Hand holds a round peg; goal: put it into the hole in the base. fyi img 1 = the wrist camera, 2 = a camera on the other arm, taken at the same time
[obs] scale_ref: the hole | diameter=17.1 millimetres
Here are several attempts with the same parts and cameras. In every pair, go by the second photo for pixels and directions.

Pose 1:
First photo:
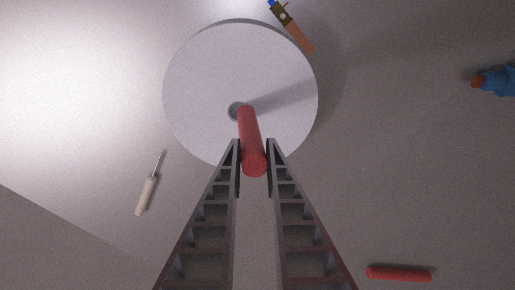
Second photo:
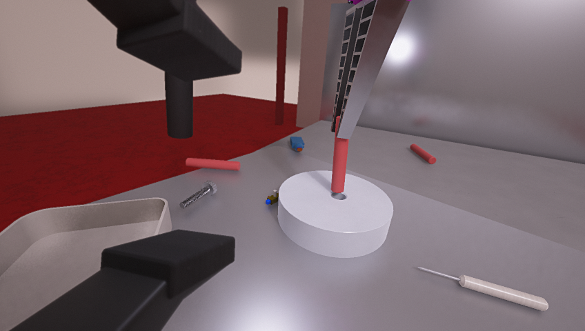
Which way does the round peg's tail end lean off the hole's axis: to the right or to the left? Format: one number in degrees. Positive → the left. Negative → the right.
+3
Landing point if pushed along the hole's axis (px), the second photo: [336, 192]

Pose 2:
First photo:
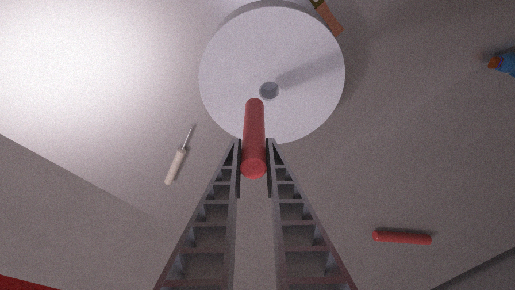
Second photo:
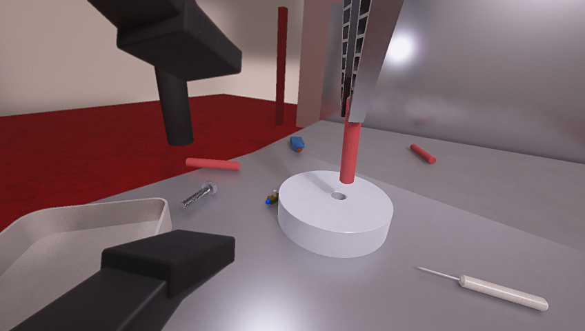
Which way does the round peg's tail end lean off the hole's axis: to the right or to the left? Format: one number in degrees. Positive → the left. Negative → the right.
+3
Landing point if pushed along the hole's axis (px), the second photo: [342, 202]
